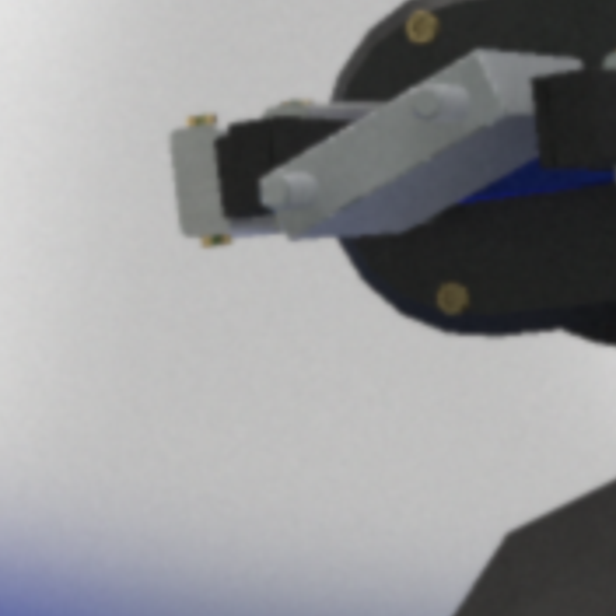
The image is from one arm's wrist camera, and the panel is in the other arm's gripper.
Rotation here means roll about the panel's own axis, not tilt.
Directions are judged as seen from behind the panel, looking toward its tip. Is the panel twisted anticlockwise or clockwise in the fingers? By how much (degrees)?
clockwise, 20 degrees

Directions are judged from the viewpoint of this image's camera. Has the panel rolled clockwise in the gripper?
no

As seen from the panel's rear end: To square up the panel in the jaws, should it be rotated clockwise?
no
